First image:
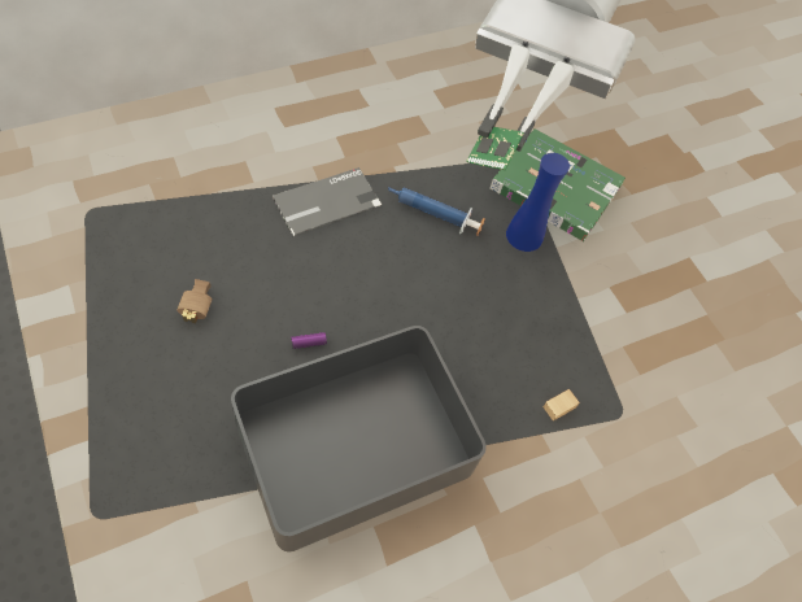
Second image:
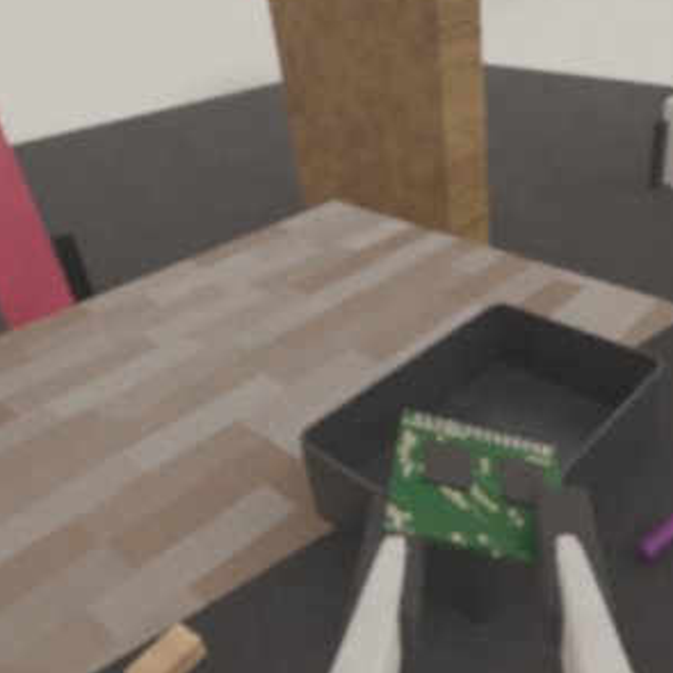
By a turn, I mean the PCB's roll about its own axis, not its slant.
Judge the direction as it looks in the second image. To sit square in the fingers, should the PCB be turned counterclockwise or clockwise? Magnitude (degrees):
17.2° counterclockwise
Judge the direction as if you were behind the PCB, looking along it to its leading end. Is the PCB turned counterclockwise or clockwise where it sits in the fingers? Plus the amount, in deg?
17.2° clockwise
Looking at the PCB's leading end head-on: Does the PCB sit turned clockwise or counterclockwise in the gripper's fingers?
Counterclockwise
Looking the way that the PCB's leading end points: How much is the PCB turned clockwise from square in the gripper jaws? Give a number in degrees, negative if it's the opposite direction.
17.2
